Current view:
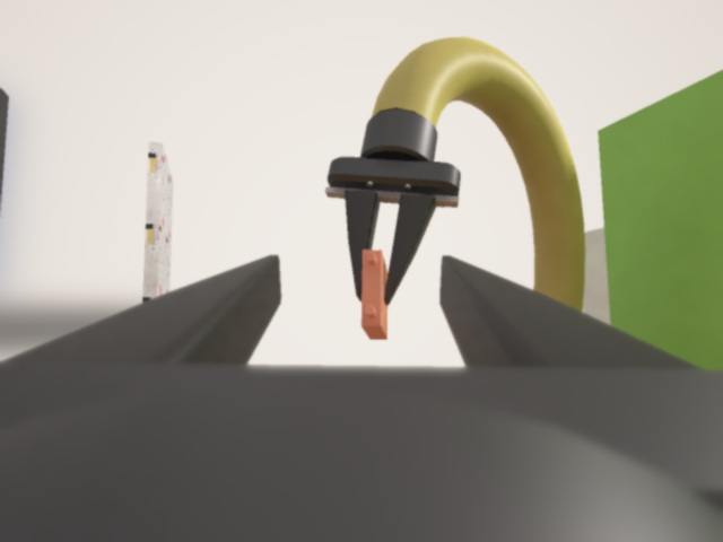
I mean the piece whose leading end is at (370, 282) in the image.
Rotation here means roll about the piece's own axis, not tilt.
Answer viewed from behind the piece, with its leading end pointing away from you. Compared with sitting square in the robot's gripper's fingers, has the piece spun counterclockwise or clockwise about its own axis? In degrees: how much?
clockwise, 9 degrees
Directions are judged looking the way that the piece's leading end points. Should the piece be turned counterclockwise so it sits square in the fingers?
yes
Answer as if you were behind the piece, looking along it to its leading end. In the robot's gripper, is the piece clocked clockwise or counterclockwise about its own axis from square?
clockwise
